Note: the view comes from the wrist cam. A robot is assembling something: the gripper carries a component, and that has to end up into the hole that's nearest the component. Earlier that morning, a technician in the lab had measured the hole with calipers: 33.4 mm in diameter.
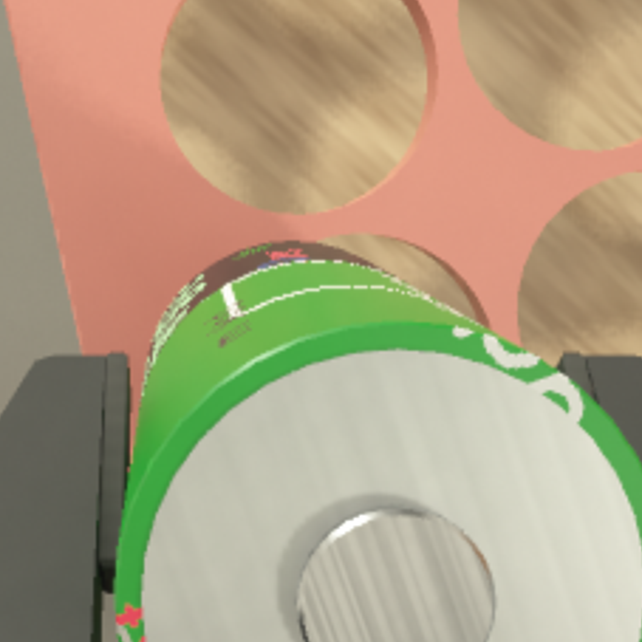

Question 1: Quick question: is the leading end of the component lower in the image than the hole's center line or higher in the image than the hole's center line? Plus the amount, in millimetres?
Lower, 0.5 mm

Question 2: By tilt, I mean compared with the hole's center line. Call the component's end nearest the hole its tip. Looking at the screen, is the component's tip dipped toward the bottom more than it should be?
No

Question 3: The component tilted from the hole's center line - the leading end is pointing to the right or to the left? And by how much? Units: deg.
0°

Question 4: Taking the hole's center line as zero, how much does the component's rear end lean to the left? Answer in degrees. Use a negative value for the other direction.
0

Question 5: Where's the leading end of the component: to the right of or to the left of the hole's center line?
Left

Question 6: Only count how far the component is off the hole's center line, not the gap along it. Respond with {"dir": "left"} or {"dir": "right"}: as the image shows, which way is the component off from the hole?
{"dir": "left"}

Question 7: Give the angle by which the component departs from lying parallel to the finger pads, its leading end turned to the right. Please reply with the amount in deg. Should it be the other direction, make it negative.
0

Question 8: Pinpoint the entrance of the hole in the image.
(360, 370)

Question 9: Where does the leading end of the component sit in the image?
(290, 386)

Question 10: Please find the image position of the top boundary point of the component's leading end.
(292, 240)

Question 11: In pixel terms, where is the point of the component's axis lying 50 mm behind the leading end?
(362, 535)

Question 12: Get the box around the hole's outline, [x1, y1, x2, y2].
[223, 233, 497, 506]

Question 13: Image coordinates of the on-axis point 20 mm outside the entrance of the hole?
(392, 395)

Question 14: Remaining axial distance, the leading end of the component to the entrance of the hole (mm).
Unclear when looking along the axis: probably 5 to 20 mm. A side view would settle it.

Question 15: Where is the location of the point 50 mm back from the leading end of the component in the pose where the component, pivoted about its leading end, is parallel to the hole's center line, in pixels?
(367, 489)

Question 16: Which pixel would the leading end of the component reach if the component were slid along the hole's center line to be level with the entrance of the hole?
(282, 374)
